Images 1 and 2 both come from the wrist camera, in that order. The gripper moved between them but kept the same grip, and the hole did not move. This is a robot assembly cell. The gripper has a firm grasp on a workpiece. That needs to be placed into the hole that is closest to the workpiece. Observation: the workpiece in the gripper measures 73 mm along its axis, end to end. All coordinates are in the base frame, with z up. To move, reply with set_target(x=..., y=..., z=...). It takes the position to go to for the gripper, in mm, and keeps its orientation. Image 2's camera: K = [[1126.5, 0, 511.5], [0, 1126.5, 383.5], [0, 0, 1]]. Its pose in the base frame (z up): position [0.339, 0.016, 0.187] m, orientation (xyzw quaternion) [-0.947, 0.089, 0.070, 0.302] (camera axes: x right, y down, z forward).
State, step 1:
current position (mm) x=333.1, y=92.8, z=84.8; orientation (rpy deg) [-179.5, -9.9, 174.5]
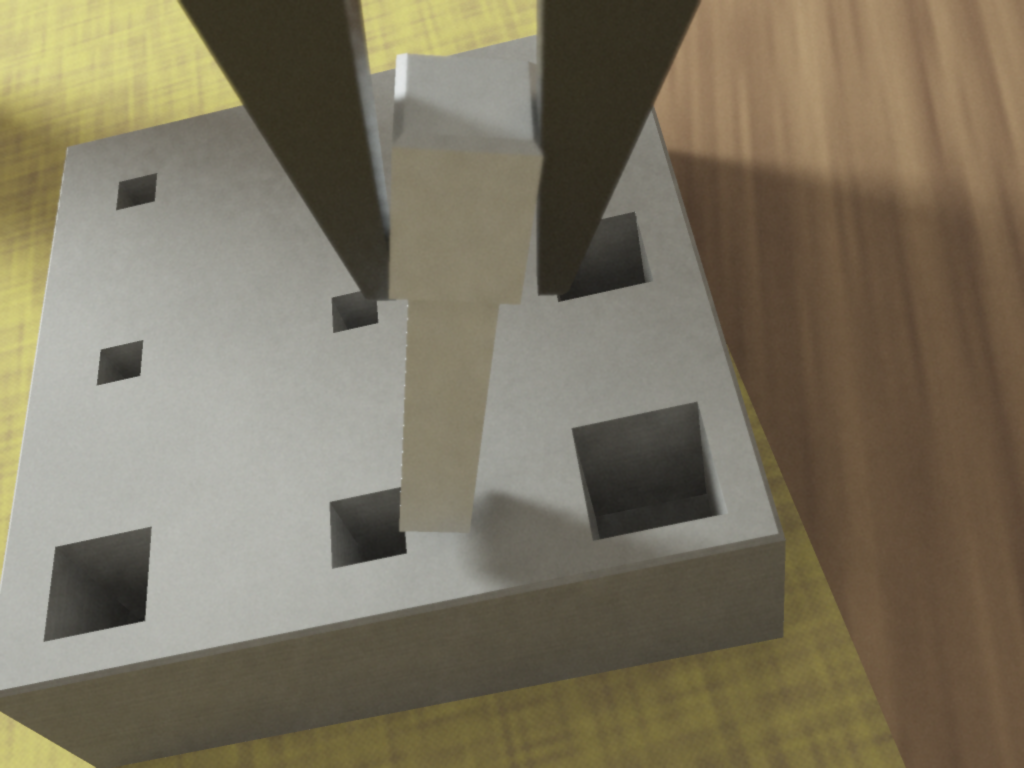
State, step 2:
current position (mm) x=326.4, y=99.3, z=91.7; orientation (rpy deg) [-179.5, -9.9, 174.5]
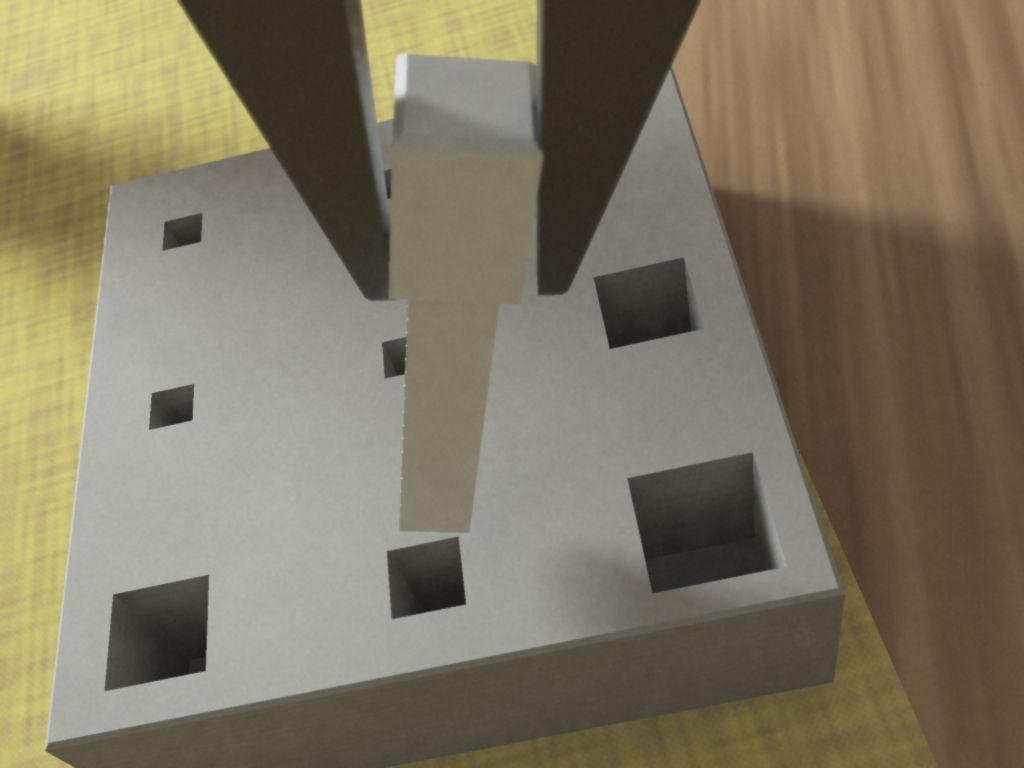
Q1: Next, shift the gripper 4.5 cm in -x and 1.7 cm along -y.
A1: set_target(x=281.4, y=82.3, z=91.7)
